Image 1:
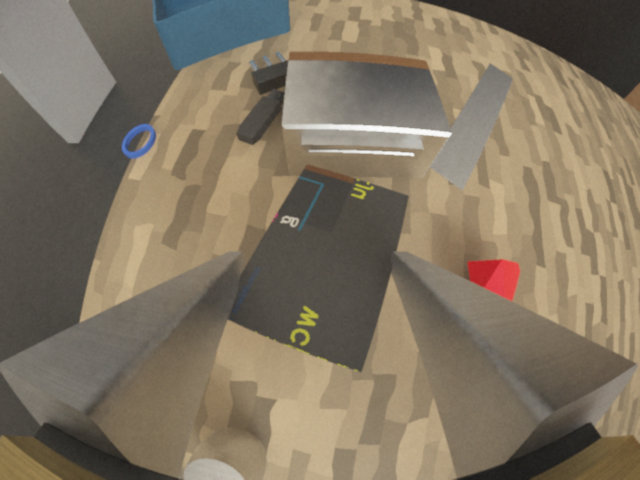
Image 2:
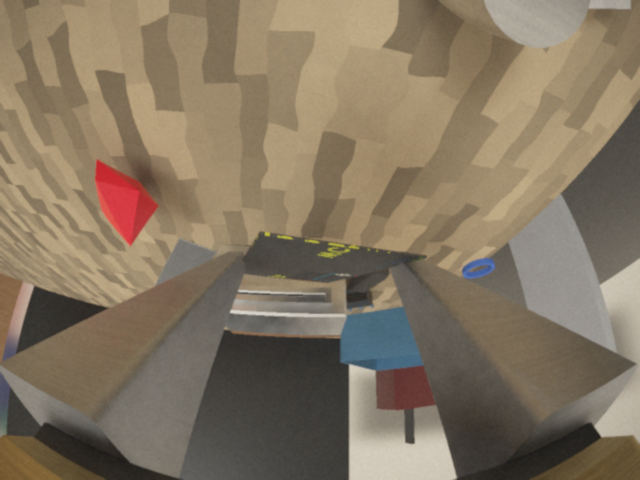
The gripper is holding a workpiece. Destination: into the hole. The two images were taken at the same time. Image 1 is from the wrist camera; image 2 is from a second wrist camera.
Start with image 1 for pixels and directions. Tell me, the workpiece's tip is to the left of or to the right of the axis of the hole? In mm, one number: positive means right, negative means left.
-4.2
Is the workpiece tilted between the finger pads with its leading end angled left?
No
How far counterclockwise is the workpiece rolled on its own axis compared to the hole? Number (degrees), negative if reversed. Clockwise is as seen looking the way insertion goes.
1
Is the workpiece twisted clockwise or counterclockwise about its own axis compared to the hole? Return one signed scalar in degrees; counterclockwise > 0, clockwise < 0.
1
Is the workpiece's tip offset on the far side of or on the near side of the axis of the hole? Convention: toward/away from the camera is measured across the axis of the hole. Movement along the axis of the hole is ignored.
Far side
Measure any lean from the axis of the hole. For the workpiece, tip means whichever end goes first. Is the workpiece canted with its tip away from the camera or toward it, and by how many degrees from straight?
Tip away from the camera, 21°
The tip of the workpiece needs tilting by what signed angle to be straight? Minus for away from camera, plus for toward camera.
+21°
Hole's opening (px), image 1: (363, 151)
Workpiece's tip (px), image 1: (357, 179)
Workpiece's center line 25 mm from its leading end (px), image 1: (342, 215)
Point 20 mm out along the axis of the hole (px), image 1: (366, 185)
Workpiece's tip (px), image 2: (282, 277)
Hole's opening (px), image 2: (279, 294)
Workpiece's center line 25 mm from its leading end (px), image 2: (295, 272)
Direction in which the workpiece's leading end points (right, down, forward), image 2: [-0.35, 0.27, 0.90]
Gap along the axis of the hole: 14.0 mm
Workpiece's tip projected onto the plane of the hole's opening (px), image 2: (285, 287)
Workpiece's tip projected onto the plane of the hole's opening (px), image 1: (355, 156)
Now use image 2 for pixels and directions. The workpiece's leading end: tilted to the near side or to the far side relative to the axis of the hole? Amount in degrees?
Far side, 23 deg
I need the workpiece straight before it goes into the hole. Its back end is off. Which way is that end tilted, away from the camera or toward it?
Toward the camera.
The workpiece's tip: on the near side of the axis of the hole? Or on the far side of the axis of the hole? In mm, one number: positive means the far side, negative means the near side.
3.1
